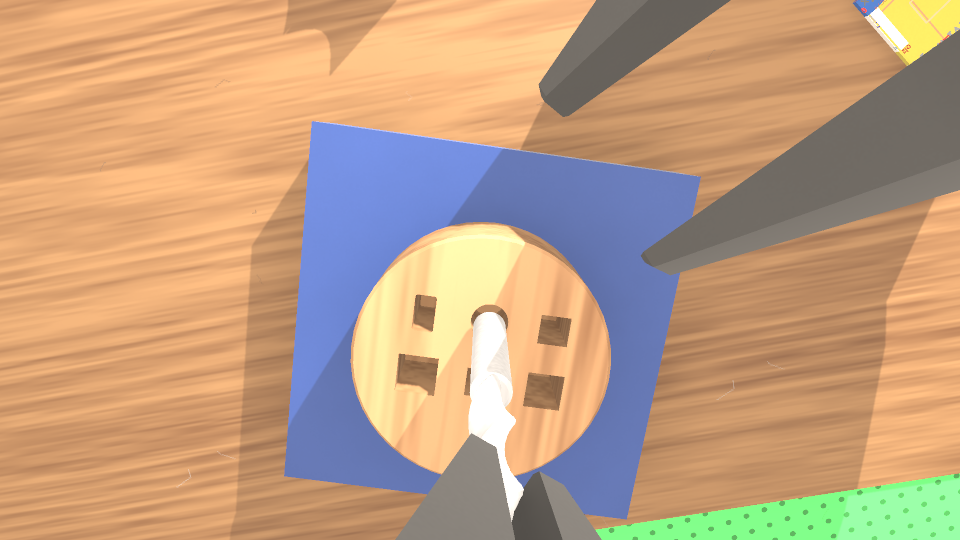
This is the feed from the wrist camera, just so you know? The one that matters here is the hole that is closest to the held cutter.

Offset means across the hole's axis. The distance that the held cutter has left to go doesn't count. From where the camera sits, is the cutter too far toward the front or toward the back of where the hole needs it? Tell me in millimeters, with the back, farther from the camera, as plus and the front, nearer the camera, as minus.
+0.8 mm

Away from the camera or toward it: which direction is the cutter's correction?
Toward the camera.

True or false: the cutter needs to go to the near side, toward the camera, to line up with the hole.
True
